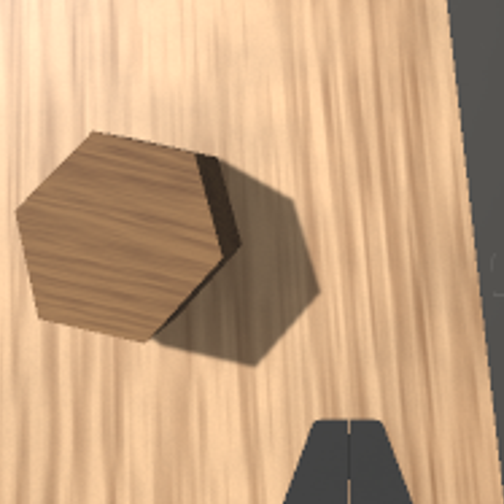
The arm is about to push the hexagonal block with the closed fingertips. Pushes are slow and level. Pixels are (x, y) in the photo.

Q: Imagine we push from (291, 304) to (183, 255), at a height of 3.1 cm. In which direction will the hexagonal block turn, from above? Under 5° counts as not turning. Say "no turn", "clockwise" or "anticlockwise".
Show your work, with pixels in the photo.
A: In the photo, it goes mostly left.
The center of mass is at (137, 229). Projected to the push's height, it's at (127, 231).
The push's line passes through the center of mass.
Pushing left, through the center of mass, slides it with almost no turn.
Answer: no turn
